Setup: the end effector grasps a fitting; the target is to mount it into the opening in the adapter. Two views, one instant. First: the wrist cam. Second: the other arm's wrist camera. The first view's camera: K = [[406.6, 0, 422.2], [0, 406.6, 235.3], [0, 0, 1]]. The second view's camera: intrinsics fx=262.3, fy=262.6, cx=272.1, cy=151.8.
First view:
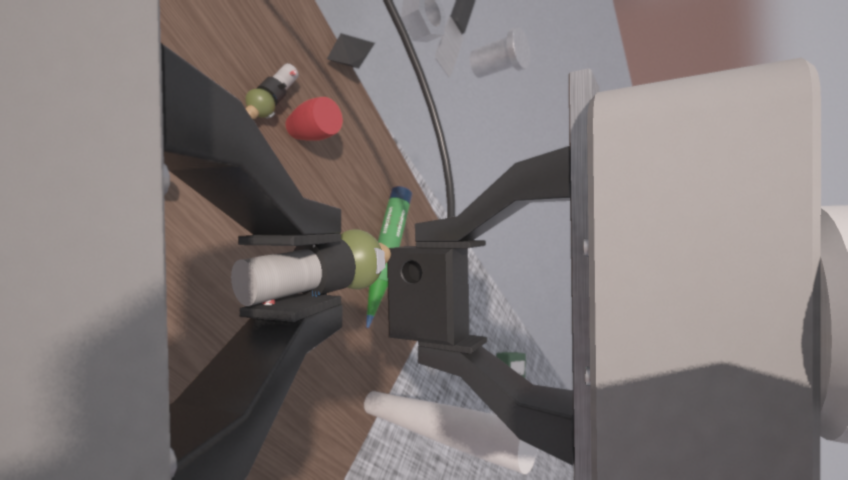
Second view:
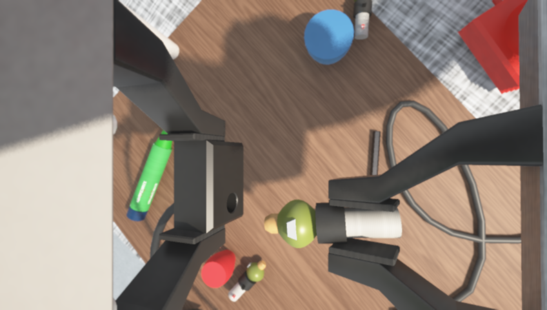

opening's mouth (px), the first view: (411, 272)
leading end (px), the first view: (384, 253)
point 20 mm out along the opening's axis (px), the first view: (378, 279)
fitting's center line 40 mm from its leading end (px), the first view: (270, 277)
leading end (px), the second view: (265, 223)
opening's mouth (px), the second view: (232, 202)
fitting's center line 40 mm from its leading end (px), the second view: (377, 222)
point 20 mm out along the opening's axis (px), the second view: (280, 206)
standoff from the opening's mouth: 14 mm
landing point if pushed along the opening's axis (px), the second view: (235, 220)
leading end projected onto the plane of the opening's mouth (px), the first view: (405, 250)
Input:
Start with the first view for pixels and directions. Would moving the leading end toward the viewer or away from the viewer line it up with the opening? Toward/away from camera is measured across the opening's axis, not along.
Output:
toward
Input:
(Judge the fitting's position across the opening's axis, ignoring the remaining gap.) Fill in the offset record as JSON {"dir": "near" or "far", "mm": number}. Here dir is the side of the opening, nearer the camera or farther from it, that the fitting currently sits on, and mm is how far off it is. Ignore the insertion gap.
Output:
{"dir": "far", "mm": 1}
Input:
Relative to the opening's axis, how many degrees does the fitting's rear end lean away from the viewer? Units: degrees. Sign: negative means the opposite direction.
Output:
9.7
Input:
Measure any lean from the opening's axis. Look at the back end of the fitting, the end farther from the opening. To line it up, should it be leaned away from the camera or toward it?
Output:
Toward it
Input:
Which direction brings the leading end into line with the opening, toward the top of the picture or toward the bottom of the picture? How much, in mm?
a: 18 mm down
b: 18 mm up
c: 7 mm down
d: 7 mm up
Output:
c
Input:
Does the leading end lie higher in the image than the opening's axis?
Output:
yes
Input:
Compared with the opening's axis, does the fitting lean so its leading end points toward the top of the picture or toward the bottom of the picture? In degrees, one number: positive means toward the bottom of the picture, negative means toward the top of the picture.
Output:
-2.6
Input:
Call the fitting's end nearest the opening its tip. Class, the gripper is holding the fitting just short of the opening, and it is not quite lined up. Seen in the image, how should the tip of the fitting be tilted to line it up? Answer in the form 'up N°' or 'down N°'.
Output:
down 2.6°
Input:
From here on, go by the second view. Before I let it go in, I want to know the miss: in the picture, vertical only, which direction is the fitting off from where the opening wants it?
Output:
Down
